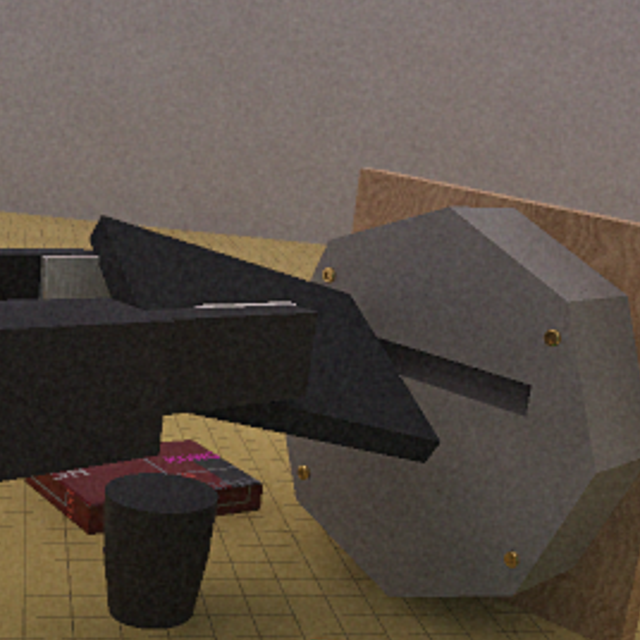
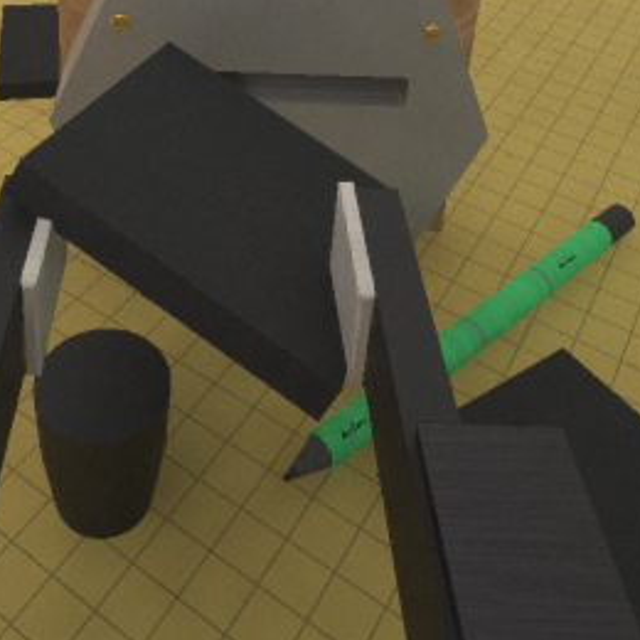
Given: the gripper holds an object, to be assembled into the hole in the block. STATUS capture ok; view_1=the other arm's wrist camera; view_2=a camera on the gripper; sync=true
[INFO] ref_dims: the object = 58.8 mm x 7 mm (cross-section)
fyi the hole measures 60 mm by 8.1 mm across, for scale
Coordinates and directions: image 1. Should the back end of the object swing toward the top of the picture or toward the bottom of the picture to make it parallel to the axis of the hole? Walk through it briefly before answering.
Leading end at (385, 373)
50 mm back along its center line: (214, 327)
If it were straight, that would be at (241, 396)
The difference has a component of 73.8 px toward the top of the picture
At about 4.57 px/mm, that's 73.8 / 4.57 = 16.1 mm
Its back end leans asin(16.1 / 50) = 19° that way, so its leading end points toward the bottom of the picture
Answer: down

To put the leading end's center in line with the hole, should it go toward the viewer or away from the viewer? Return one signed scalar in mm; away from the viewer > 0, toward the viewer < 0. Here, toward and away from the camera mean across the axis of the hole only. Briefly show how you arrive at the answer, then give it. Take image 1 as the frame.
Image 1: leading end at (385, 373), hole at (431, 370)
Image 2: leading end at (270, 125), hole at (281, 88)
Let g be the gap along the axis, d the offset away from image 1's camera, and s the offset downward in image 1
s ≈ -0.9 mm
In image 1 it looks 11.5 mm out along the axis: 0.6 g + 0.8 d = 11.5
In image 2 it looks -3.3 mm across the axis (right is positive): -0.97 d + 0.24 s = -3.3
Solving: g = 14.9 mm, d = 3.2 mm
Answer: -3.2

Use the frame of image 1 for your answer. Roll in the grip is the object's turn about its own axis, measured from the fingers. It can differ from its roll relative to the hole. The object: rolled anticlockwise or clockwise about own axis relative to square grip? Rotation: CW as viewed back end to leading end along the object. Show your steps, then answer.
Across its leading end, its midline runs from (378, 384) to (393, 363)
Square in the fingers, that would run from (381, 387) to (389, 360)
So it's rolled about 28° clockwise
Answer: clockwise

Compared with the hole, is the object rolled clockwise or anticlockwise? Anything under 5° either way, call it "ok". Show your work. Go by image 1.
Across its leading end, its midline runs from (378, 384) to (393, 363)
Matched to the hole, that would run from (381, 386) to (390, 360)
So it's rolled about 26° clockwise
Answer: clockwise

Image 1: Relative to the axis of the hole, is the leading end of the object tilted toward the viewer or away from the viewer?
toward

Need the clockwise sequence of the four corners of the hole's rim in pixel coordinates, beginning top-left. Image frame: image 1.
(346, 327), (531, 385), (525, 417), (343, 356)

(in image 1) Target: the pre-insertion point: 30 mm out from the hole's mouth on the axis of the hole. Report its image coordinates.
(356, 382)

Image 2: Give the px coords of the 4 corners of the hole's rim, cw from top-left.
(156, 68), (409, 78), (405, 107), (155, 97)

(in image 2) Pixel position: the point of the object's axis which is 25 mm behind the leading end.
(242, 168)

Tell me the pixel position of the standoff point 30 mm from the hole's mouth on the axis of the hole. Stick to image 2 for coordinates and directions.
(289, 167)

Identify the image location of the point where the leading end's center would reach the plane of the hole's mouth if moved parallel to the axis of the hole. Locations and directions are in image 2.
(267, 88)

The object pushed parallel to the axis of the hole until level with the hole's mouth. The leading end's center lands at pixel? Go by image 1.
(421, 368)

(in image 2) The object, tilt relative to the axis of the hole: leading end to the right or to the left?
right

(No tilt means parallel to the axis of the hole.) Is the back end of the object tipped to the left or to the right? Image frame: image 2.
left
